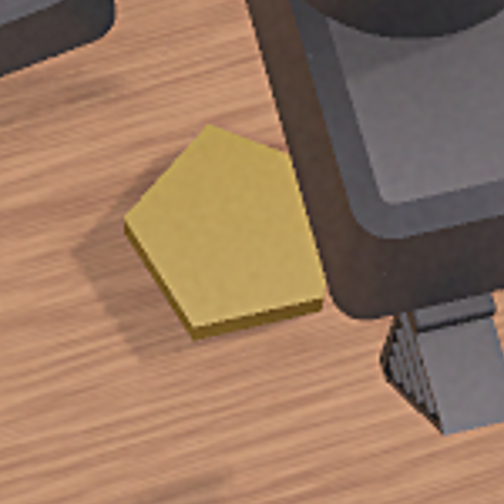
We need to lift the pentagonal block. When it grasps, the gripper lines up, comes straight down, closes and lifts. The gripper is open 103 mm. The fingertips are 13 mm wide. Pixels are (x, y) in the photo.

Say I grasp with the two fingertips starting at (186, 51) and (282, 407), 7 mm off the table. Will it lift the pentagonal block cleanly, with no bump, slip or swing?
Yes.
